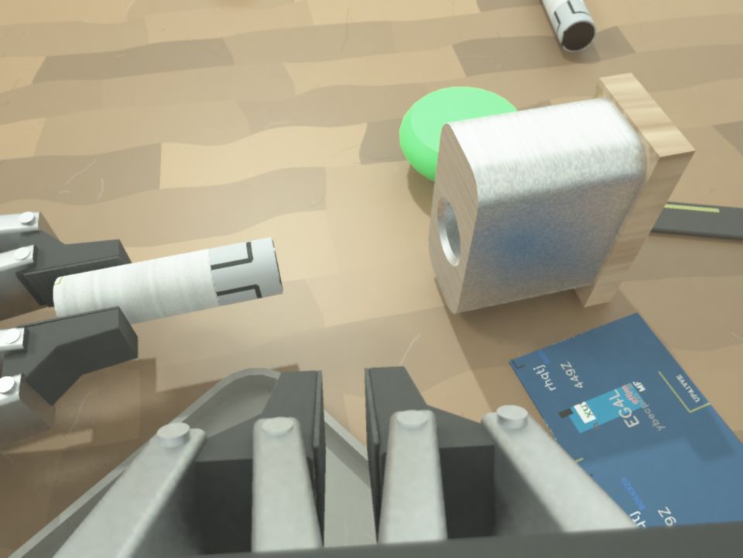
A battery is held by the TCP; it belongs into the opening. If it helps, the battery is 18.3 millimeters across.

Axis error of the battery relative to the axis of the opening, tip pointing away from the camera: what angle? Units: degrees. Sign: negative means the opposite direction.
-1

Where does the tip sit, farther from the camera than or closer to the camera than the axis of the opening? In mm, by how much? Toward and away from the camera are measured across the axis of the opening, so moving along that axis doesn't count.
Farther, 0.8 mm
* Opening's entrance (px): [448, 231]
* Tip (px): [278, 265]
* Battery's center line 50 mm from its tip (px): [116, 297]
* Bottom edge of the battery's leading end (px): [283, 293]
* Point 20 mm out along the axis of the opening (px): [389, 242]
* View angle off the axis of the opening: 74 degrees
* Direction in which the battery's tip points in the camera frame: [0.97, -0.20, 0.13]
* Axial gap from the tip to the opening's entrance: 56.6 mm
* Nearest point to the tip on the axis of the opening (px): [277, 264]
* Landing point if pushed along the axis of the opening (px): [447, 233]
